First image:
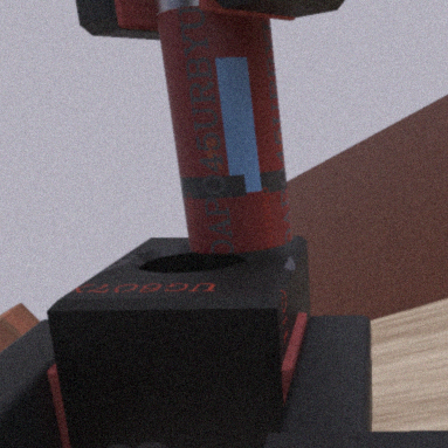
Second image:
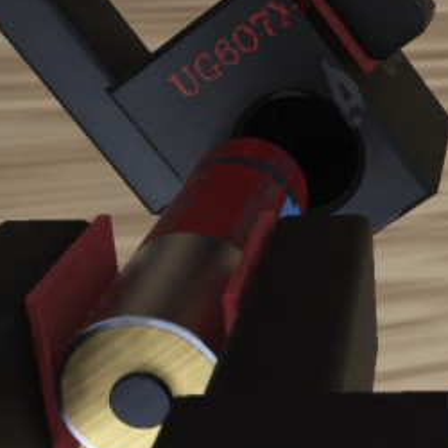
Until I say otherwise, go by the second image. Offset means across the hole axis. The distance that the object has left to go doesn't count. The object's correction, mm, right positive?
8 mm
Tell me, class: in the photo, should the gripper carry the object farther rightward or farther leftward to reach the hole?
It should carry it farther rightward.
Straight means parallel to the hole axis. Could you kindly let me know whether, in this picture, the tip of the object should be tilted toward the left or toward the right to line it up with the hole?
The tip should be tilted toward the right.
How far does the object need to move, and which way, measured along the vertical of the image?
6 mm toward the top
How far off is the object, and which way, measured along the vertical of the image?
6 mm toward the bottom
